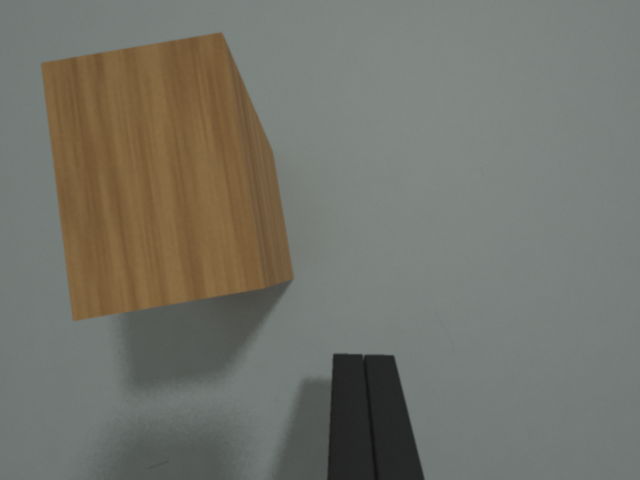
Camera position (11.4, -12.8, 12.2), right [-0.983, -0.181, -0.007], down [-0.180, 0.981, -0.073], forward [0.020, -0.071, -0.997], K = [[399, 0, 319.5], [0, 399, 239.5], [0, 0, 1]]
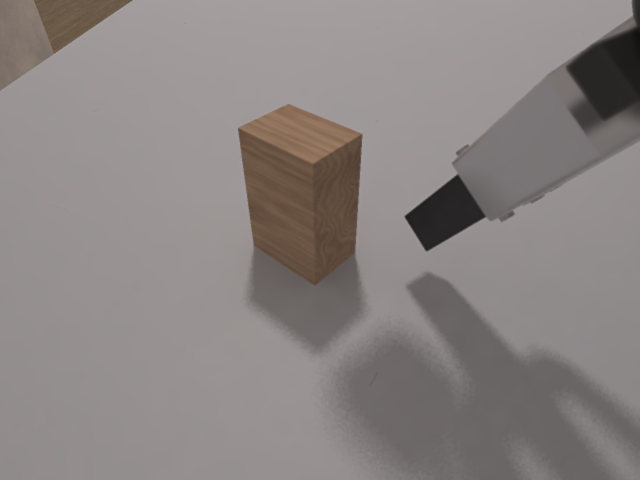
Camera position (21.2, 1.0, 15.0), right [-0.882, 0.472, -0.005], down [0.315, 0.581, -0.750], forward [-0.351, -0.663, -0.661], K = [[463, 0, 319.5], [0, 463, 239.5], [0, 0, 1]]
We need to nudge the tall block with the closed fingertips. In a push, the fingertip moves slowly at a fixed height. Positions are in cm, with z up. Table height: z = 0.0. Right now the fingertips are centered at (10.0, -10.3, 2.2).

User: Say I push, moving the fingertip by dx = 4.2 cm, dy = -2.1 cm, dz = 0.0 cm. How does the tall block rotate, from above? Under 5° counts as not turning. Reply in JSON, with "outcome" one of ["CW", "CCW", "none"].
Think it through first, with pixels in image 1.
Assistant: The push goes from (361, 380) to (210, 263).
In image 1, it goes mostly left.
The center of mass is at (208, 205). Projected to the push's height, it's at (219, 211).
The push's line passes below the center of mass.
Pushing left, below the center of mass, turns it clockwise.
Answer: {"outcome": "CW"}
